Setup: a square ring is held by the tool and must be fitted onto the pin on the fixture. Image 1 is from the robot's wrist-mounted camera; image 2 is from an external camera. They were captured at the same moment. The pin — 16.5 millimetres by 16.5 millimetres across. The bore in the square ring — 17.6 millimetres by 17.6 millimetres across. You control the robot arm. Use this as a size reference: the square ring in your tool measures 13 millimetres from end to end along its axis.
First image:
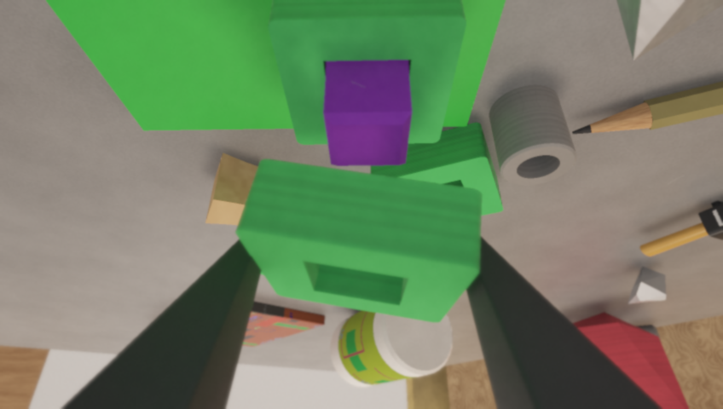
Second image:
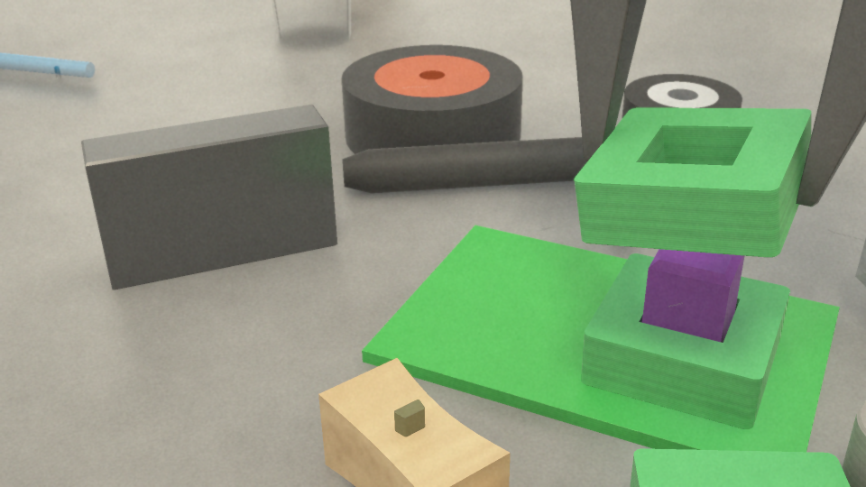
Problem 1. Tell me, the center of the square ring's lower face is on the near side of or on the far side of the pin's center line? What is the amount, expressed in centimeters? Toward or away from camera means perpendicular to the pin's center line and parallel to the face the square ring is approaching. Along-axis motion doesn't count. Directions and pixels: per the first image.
far side, 0.62 cm
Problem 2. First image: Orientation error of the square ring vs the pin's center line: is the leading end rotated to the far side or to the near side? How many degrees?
near side, 1°
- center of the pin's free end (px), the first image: x=368, y=146
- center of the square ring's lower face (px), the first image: x=367, y=221
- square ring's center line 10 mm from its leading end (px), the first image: x=358, y=269
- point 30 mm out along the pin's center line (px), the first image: x=369, y=292
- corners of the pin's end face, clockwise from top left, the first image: x=332, y=125, x=403, y=124, x=399, y=165, x=337, y=166
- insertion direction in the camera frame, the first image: [0.00, -0.87, 0.49]
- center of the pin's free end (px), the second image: x=698, y=251
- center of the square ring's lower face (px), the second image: x=699, y=205
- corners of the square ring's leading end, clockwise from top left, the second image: x=636, y=163, x=813, y=169, x=778, y=259, x=579, y=243
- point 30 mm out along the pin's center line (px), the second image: x=718, y=117
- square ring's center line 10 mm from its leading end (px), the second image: x=696, y=159
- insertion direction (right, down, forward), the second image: [0.02, 0.86, 0.51]
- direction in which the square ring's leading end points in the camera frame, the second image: [0.18, 0.87, 0.45]
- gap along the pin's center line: 1.38 cm
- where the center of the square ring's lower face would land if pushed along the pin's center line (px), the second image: x=690, y=265
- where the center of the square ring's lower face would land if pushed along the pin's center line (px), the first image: x=367, y=164
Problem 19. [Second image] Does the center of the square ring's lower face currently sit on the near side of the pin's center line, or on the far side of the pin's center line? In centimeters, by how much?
near side, 0.61 cm
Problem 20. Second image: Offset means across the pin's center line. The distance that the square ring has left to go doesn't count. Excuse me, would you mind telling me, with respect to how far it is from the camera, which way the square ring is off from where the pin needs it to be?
Too near the camera
